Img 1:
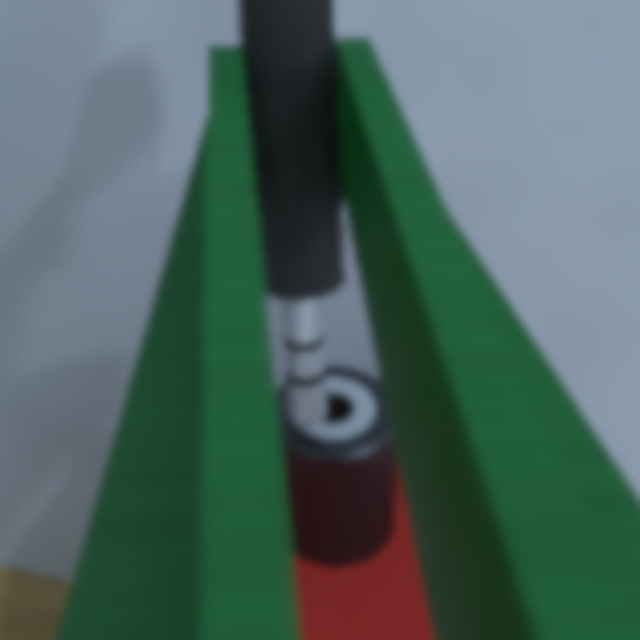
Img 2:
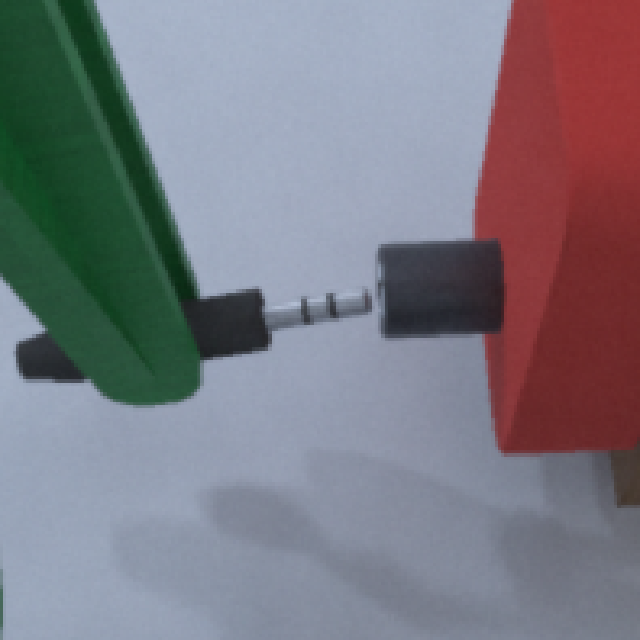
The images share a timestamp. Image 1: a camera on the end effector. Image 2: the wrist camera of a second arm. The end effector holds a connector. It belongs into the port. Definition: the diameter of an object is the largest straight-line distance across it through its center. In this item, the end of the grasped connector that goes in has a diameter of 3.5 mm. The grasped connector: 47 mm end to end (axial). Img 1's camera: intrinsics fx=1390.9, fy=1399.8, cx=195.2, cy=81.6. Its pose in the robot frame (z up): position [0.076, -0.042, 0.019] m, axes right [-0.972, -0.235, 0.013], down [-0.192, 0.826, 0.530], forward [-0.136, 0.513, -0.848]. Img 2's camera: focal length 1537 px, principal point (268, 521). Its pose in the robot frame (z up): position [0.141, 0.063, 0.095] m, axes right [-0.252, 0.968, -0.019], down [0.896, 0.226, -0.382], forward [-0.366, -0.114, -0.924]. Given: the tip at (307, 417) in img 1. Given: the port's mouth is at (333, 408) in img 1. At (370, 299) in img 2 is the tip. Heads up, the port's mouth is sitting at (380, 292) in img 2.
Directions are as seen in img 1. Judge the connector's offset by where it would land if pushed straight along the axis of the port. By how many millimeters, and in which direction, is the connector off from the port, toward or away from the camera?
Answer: 2.7 mm toward the camera
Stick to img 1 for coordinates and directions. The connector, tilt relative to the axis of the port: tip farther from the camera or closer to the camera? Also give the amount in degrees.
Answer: 13 degrees closer
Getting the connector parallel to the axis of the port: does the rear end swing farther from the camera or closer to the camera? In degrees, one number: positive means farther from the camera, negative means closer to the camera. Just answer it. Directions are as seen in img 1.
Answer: -13
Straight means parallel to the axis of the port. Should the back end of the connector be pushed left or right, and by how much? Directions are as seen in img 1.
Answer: Right, 2°
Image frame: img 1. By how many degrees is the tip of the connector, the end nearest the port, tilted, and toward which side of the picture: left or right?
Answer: 2° to the right
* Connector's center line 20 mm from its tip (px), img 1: (297, 217)
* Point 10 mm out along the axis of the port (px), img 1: (332, 327)
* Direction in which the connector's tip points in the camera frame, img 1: [0.07, 0.94, 0.32]
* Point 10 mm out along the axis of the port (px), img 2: (302, 295)
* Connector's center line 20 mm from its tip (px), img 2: (217, 327)
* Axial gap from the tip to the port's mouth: 1.5 mm
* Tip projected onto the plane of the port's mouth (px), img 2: (382, 299)
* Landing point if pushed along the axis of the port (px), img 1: (308, 429)
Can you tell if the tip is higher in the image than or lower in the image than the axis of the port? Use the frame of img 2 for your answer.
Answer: Lower
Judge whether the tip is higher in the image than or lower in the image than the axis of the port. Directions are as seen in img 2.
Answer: Lower
